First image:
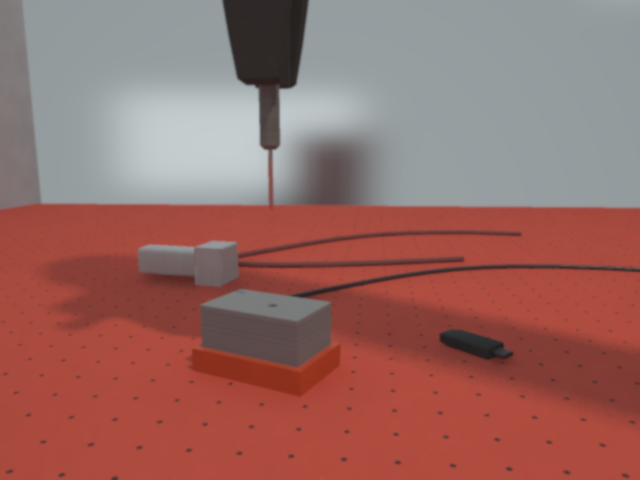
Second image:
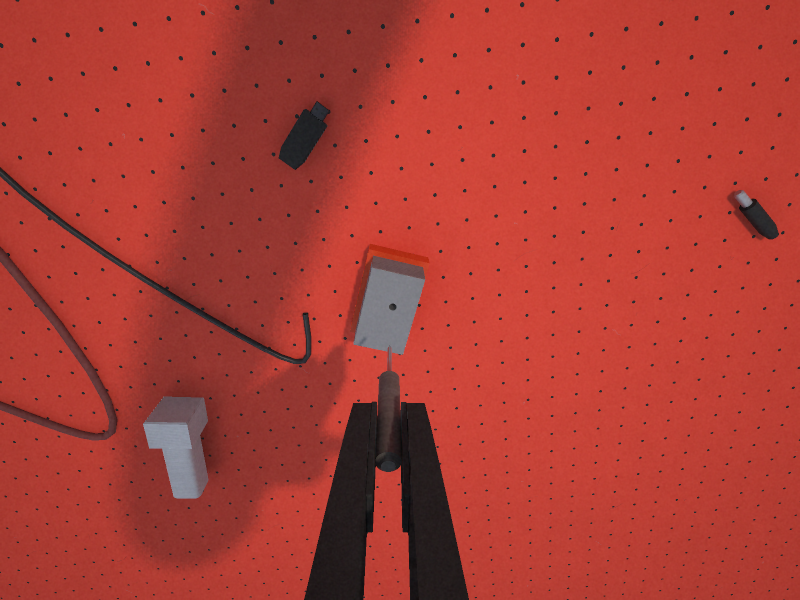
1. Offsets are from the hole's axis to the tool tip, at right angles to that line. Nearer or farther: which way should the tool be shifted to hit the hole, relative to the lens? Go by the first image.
Nearer
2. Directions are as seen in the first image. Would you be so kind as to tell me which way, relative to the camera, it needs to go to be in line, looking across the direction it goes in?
Toward the camera
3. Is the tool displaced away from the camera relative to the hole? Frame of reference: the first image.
Yes
